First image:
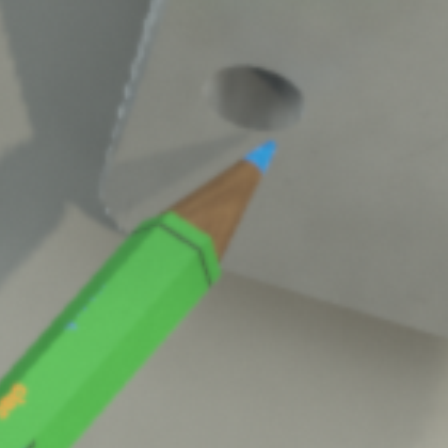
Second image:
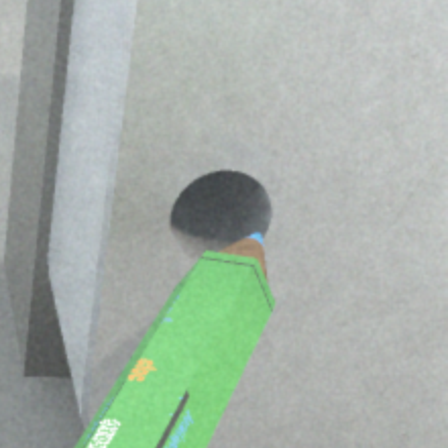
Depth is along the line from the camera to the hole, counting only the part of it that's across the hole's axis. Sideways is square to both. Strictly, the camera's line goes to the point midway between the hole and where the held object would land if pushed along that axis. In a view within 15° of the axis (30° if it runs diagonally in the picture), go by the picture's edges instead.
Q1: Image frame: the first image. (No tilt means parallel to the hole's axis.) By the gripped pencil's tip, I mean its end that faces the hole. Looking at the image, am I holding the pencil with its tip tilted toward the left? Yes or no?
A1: No
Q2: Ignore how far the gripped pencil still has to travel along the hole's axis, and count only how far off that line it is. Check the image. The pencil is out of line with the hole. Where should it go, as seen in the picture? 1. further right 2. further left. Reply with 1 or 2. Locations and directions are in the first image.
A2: 2
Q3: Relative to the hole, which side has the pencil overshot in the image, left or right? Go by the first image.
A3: Right
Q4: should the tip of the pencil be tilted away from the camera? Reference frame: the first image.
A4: no
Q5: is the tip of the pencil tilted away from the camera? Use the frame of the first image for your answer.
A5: yes
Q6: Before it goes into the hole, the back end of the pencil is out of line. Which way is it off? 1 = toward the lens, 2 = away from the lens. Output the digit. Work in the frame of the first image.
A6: 1
